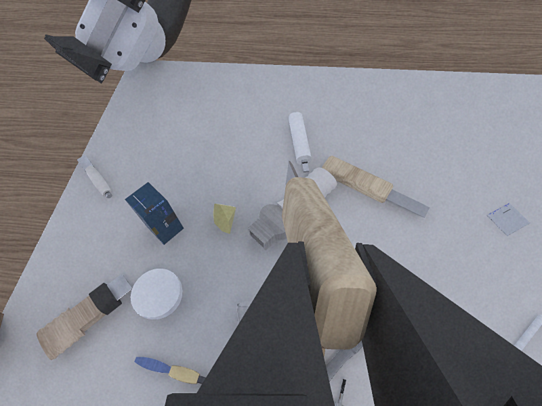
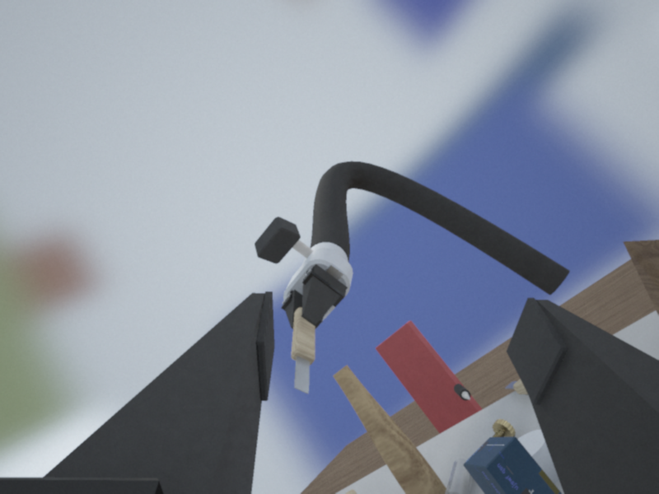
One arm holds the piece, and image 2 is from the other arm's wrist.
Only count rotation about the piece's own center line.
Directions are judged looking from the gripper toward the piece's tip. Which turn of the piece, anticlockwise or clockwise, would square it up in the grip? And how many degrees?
anticlockwise, 4°
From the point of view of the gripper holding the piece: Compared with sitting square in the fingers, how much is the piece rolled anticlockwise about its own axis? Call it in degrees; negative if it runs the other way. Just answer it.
-4
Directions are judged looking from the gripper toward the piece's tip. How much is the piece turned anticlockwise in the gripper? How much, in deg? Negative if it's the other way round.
-4
